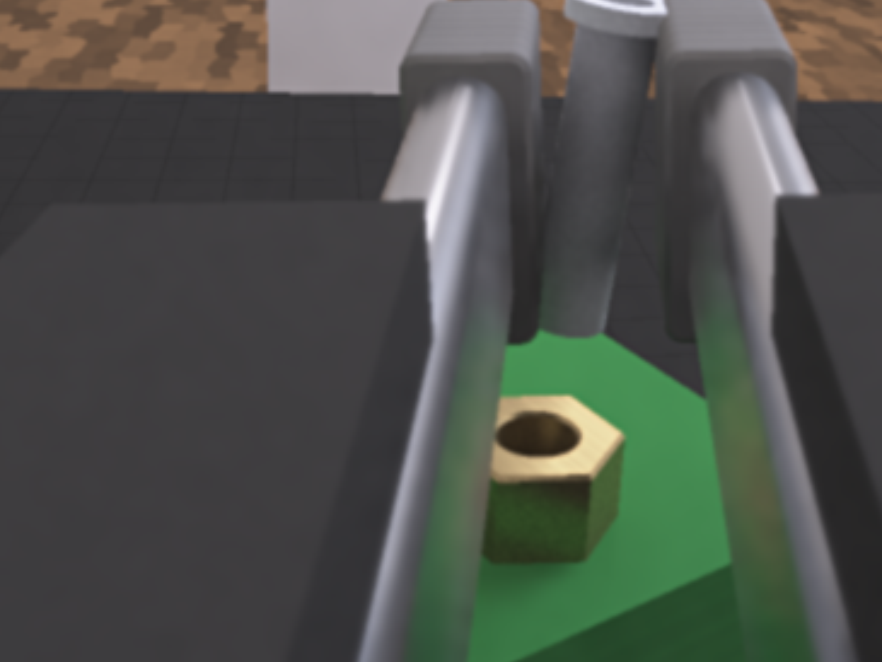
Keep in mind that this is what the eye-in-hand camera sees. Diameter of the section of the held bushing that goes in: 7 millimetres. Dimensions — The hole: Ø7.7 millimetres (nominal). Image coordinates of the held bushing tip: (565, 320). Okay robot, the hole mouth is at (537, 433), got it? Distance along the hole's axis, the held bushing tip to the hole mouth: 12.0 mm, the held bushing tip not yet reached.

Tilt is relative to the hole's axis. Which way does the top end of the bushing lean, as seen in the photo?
Right
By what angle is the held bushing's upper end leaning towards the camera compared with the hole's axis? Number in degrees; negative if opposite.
-1
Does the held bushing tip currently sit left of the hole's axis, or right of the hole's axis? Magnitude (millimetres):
2 mm right
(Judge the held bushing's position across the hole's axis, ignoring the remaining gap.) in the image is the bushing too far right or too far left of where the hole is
too far right
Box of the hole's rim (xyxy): [495, 412, 578, 456]
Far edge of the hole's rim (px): (538, 412)
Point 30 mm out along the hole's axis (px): (557, 126)
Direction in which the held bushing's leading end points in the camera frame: [-0.17, 0.94, 0.29]
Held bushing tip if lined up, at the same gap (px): (545, 316)
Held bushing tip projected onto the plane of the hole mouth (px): (557, 437)
